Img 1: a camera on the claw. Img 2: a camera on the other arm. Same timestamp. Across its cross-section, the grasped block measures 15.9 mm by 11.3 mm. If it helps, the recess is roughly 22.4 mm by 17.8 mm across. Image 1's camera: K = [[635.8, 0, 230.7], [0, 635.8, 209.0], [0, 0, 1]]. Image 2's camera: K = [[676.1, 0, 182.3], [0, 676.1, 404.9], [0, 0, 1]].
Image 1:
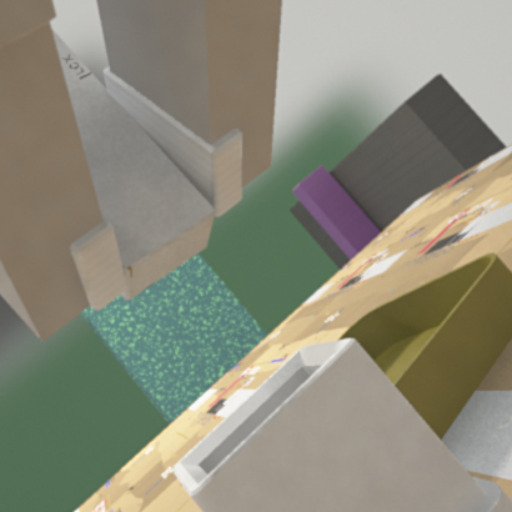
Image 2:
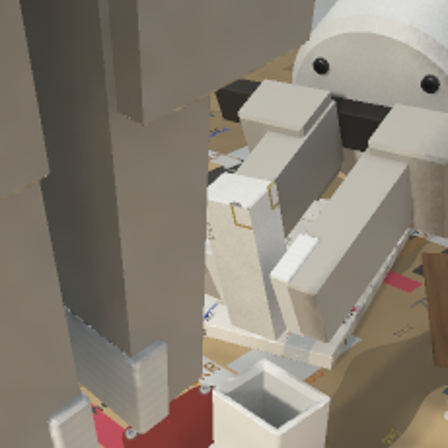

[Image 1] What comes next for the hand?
Swing the grasped block's rear end 13.6 degrees toward the viewer, pivoting on its tip. Twist it 8.2 degrees clockwise, as seen from its rear end. Move the grasped block 4 mm to the left. Then guide it straight in.

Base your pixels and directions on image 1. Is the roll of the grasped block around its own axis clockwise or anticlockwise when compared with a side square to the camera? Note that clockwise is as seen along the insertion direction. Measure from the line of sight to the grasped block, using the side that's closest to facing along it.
anticlockwise
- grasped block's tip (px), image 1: (171, 257)
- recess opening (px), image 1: (256, 407)
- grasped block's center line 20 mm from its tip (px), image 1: (94, 166)
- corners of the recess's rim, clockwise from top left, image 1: (190, 455), (294, 357), (330, 353), (207, 471)
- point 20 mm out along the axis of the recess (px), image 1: (168, 300)
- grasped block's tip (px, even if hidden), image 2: (264, 322)
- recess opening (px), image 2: (270, 393)
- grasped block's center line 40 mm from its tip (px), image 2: (239, 205)
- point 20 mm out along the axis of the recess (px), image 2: (273, 341)
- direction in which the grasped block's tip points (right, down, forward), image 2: [0.25, 0.64, 0.72]
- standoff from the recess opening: 25 mm
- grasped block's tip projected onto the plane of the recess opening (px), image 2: (262, 386)
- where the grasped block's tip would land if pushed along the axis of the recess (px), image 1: (278, 387)

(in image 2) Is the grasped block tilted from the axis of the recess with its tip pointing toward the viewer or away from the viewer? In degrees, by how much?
away, 8.6 degrees

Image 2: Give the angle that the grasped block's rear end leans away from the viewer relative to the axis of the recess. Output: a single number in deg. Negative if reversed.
-8.6

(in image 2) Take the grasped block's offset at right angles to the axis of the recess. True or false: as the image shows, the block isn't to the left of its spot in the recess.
False

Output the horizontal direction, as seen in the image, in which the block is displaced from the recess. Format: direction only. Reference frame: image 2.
left
